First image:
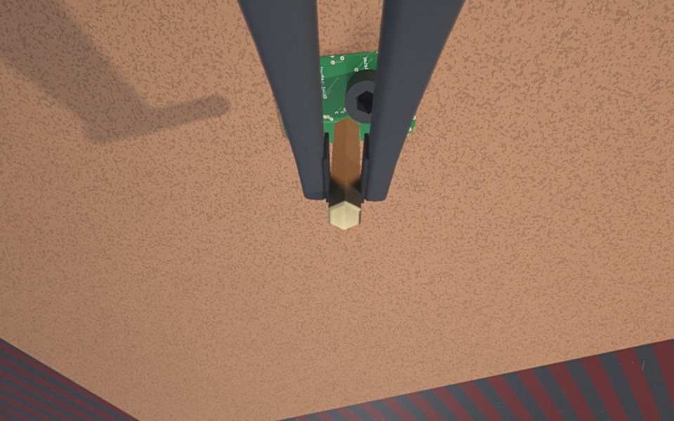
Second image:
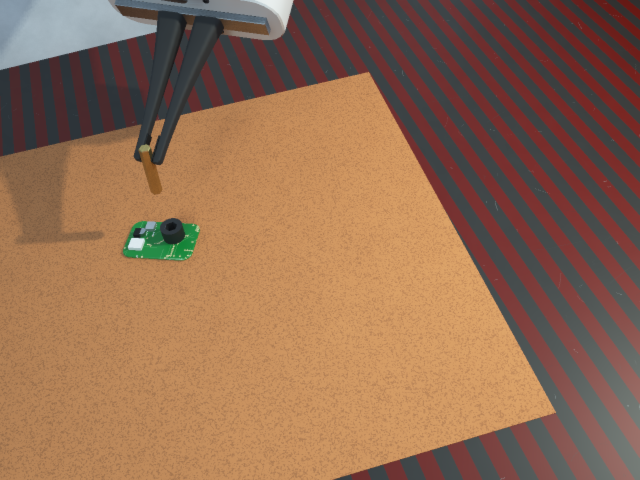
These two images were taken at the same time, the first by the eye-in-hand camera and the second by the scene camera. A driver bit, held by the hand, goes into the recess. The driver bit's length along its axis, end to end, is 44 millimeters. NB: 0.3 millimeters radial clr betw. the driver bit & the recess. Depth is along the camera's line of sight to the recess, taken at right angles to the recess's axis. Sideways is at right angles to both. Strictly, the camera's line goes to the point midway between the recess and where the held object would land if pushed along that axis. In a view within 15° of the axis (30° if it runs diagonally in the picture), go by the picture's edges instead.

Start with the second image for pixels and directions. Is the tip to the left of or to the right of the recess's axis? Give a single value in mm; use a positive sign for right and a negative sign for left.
-1
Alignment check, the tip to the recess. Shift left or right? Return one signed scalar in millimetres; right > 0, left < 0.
1
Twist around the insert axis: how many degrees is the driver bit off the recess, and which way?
8°, clockwise
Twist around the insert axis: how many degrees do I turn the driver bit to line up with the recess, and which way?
8°, counterclockwise
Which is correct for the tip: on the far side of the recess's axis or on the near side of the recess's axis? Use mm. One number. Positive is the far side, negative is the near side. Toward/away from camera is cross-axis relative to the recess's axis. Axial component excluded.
8
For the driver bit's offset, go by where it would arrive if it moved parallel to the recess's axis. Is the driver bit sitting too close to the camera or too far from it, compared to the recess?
Too far
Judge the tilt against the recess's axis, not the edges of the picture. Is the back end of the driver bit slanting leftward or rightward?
It slants rightward.
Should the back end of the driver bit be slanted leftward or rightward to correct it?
It should be slanted leftward.
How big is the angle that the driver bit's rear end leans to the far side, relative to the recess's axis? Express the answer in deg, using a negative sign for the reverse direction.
-1
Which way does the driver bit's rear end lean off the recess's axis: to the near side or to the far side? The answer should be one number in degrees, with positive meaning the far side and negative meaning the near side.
-1
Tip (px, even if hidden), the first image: [346, 129]
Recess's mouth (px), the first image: [367, 103]
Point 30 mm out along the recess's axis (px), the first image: [365, 142]
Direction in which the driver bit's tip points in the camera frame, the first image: [0.03, -0.63, 0.78]
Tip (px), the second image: [156, 191]
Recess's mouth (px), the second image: [170, 226]
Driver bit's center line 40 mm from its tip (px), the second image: [145, 152]
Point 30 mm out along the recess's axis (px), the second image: [161, 199]
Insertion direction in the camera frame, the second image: [0.07, 0.66, 0.75]
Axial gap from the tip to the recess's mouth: 32 mm
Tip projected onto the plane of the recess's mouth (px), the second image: [166, 219]
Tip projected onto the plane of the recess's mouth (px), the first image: [351, 87]
